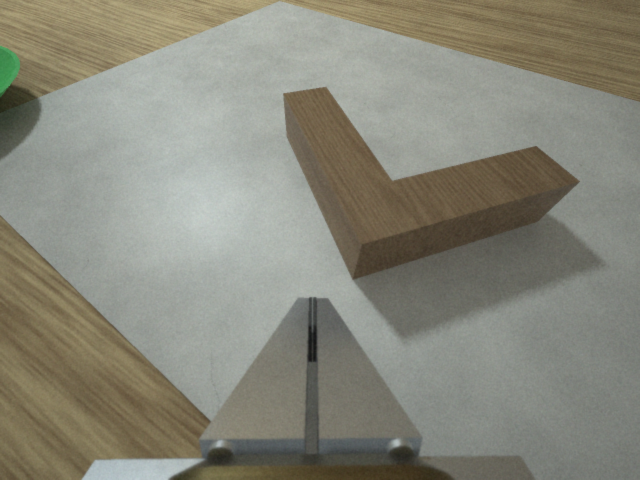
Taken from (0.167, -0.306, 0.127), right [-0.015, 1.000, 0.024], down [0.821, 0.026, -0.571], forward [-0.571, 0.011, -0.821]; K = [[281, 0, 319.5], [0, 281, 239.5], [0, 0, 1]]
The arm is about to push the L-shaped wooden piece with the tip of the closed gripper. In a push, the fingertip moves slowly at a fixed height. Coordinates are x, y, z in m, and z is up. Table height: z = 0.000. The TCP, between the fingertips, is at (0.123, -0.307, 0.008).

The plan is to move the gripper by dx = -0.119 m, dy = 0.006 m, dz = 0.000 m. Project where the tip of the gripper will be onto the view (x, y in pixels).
(326, 143)

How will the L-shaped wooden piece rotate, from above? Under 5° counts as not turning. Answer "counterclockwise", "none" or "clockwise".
clockwise

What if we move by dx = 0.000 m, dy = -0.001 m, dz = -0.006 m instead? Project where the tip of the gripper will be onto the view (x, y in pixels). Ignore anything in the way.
(311, 318)
